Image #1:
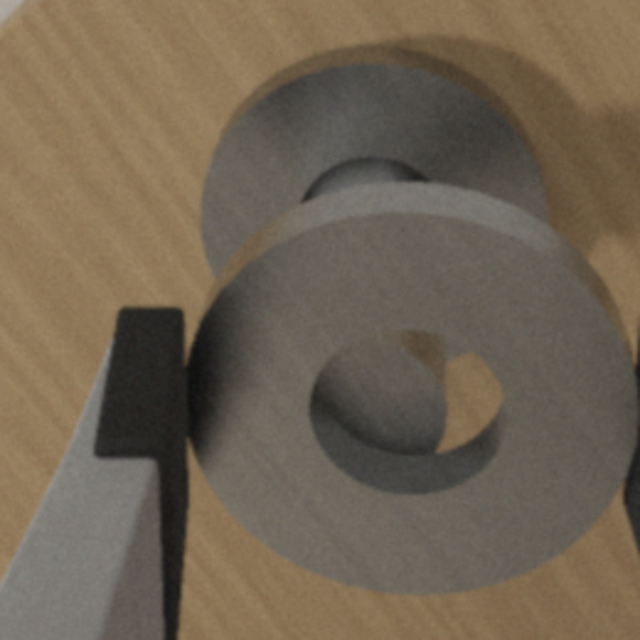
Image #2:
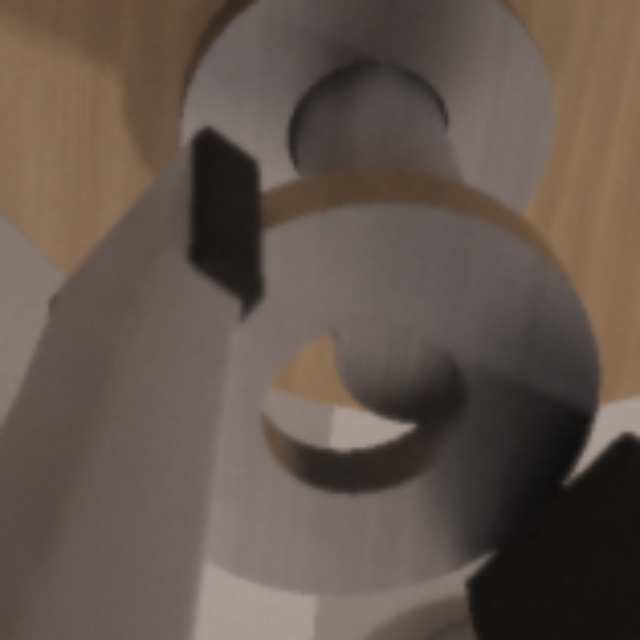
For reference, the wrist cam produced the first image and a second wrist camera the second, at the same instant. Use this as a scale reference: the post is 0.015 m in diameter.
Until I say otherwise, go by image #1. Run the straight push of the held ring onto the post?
No. Shift the held ring 4 mm to the left and 5 mm away from the viewer. Then slide it straight on.
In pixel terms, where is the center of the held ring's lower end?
(410, 376)
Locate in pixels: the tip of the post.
(361, 414)
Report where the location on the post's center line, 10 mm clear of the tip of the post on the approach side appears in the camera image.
(356, 482)
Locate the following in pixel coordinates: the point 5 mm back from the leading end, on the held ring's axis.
(407, 410)
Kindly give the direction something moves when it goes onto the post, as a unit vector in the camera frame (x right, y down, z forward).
[0.08, -0.39, 0.92]
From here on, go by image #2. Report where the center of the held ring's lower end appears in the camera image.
(353, 368)
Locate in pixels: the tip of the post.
(427, 349)
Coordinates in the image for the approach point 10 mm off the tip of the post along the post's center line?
(448, 426)
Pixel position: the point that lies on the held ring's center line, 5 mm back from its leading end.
(363, 406)
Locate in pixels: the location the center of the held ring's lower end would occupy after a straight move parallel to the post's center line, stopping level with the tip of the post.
(352, 362)
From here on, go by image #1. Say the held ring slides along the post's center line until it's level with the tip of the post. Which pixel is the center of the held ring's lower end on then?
(410, 370)
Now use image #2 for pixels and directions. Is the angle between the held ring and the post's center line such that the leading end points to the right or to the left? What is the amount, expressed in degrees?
Left, 2 degrees
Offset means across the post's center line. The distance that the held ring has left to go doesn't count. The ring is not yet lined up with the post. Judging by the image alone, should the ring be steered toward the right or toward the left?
Toward the right
